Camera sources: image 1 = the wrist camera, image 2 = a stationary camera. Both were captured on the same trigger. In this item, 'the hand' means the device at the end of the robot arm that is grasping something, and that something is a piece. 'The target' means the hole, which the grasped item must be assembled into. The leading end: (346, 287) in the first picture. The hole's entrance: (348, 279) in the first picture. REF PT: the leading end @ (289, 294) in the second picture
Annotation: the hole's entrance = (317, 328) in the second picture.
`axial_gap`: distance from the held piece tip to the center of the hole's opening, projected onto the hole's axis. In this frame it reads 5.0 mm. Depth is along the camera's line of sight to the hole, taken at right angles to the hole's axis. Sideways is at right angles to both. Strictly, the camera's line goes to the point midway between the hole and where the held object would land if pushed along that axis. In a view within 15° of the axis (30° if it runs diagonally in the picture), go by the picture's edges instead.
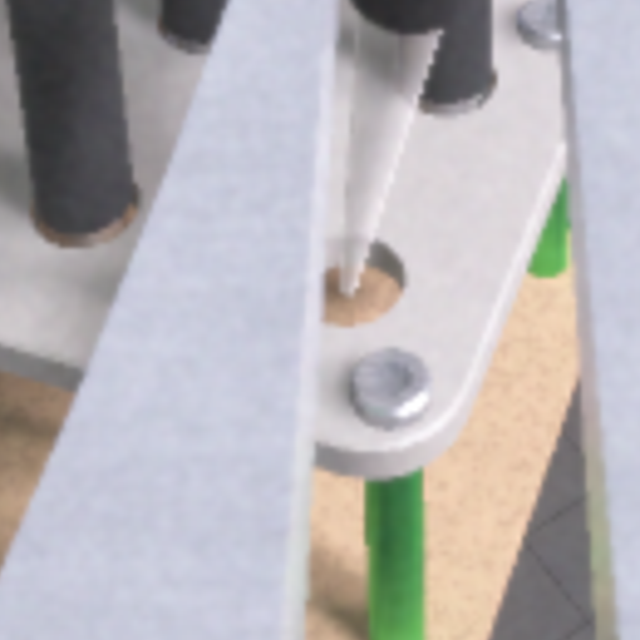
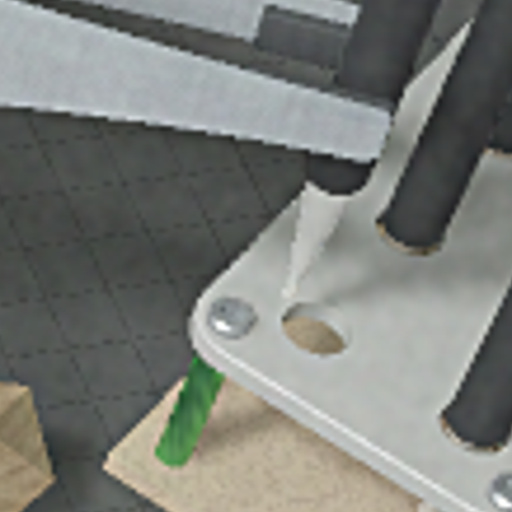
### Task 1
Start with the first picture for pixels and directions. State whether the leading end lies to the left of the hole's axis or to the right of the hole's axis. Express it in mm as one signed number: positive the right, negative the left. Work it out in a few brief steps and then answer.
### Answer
Leading end at (346, 287), hole at (348, 279)
Gap along the axis ≈ 5.0 mm
Pushed straight in, it lands at (348, 331)
Its miss has a component of 2.0 px to the left
Scale that way ≈ 12.05 px/mm
Offset = 2.0 / 12.05 = 0.2 mm
Answer: -0.2

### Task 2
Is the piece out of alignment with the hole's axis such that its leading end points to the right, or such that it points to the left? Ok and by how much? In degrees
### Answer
9° left

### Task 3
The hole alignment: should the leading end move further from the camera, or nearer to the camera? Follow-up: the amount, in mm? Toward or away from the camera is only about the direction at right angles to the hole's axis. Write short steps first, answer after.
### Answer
The first picture: leading end at (346, 287), hole at (348, 279)
The second picture: leading end at (289, 294), hole at (317, 328)
Let g be the gap along the axis, d the offset away from the first picture's camera, and s the offset to the right in the first picture
s ≈ -0.2 mm
In the first picture it looks -0.6 mm out along the axis: 0.66 g + 0.75 d = -0.6
In the second picture it looks -5.2 mm across the axis (right is positive): 0.99 d + 0.16 s = -5.2
Solving: g = 5.0 mm, d = -5.2 mm
Answer: 5.2 mm further

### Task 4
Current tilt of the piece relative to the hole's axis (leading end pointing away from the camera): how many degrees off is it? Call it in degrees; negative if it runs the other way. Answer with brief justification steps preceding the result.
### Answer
If it were straight, the piece would be seen about 41° from end-on
It's seen about 39° from end-on
Its rear end leans 41 - 39 = 2° nearer to the camera, so its leading end points further from the camera
Answer: 2
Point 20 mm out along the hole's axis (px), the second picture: (358, 237)
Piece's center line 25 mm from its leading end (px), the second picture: (325, 198)
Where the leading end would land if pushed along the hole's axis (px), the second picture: (279, 317)
